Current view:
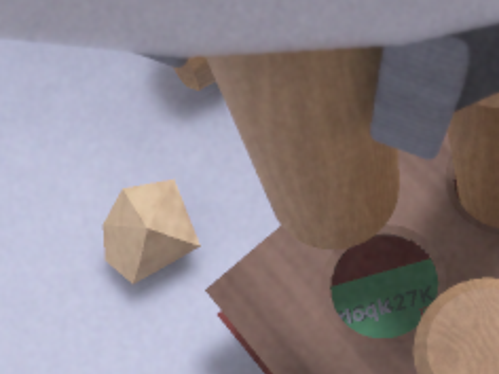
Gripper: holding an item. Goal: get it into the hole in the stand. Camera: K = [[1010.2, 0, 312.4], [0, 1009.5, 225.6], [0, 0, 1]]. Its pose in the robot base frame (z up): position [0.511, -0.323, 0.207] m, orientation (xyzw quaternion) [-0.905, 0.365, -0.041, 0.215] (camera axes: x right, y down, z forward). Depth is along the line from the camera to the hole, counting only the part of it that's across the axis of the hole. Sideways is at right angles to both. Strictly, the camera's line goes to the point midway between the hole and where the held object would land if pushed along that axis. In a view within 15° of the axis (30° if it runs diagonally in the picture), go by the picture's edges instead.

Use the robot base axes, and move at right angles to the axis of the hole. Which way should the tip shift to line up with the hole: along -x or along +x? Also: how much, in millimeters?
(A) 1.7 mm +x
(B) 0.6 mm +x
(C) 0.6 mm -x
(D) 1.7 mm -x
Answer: C
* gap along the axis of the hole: 43.6 mm
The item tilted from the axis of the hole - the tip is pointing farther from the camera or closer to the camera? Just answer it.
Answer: farther
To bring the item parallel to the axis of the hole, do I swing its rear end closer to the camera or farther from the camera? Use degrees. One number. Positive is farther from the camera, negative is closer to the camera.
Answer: 5
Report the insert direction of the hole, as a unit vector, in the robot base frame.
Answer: [0.15, -0.01, -0.99]
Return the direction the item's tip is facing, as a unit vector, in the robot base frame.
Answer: [0.11, 0.10, -0.99]
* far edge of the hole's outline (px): (360, 238)
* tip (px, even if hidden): (334, 190)
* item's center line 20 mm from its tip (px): (324, 144)
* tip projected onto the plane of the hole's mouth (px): (374, 271)
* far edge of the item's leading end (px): (313, 146)
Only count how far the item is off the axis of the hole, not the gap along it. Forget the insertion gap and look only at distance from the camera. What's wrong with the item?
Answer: Too far from the camera.
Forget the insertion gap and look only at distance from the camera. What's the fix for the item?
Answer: Move it toward the camera.
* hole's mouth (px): (383, 283)
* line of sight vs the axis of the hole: 18°
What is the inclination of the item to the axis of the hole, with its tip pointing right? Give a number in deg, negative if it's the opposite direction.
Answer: -4
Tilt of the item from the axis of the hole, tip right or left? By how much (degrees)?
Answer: 4° left
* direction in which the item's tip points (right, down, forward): [0.09, 0.28, 0.96]
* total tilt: 7°
